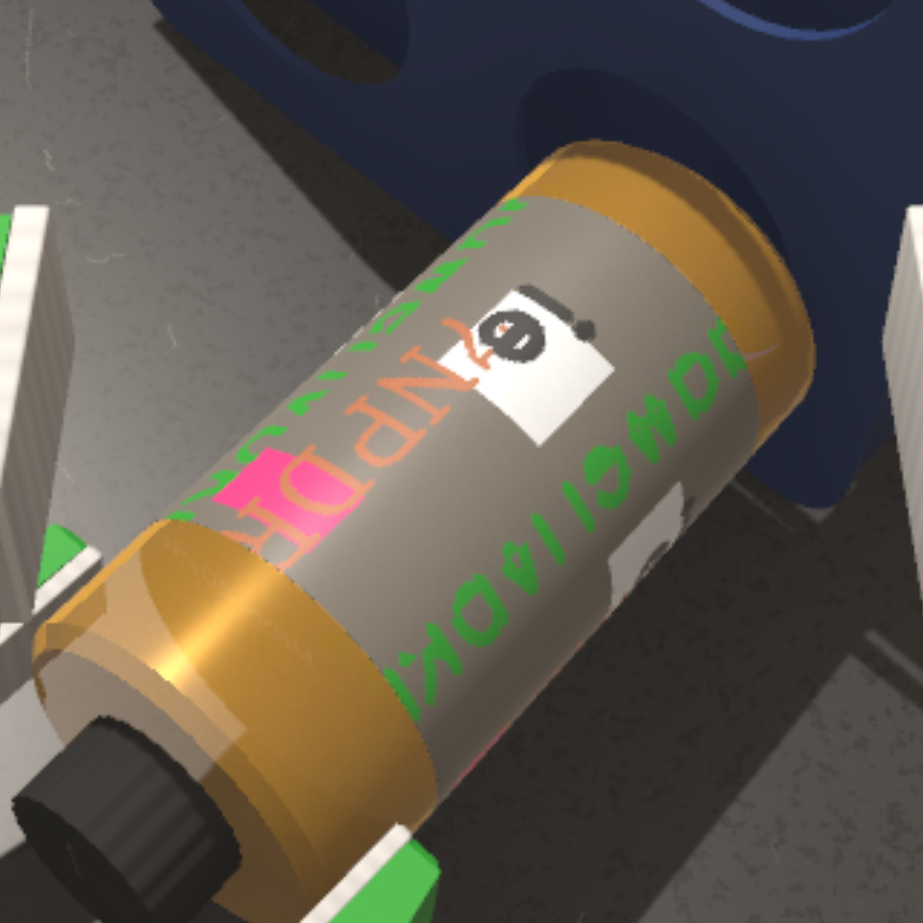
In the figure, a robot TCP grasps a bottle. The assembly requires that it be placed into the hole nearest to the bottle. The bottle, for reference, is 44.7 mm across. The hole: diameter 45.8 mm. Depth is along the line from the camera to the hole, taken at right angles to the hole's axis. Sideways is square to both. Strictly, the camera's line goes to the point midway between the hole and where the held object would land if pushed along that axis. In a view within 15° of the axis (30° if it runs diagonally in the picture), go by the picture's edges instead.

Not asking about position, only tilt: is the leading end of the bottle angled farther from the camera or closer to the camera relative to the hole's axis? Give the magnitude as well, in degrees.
farther, 1.4 deg
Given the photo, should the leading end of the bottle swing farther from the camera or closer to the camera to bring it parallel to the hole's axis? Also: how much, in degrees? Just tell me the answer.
closer, 1.4 deg
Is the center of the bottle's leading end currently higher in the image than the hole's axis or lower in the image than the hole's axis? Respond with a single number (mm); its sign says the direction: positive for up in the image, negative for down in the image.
-7.7
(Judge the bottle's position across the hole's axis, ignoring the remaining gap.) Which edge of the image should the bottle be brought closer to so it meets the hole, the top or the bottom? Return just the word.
top
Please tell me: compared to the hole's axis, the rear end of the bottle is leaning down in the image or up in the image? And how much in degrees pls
down, 1.8 deg
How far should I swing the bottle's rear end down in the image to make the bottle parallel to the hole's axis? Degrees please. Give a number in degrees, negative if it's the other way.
-1.8
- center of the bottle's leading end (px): [677, 274]
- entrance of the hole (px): [649, 218]
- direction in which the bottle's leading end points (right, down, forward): [0.63, -0.57, 0.52]
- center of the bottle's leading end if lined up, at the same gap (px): [644, 223]
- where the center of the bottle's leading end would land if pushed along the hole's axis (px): [681, 270]
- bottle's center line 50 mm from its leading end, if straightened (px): [414, 521]
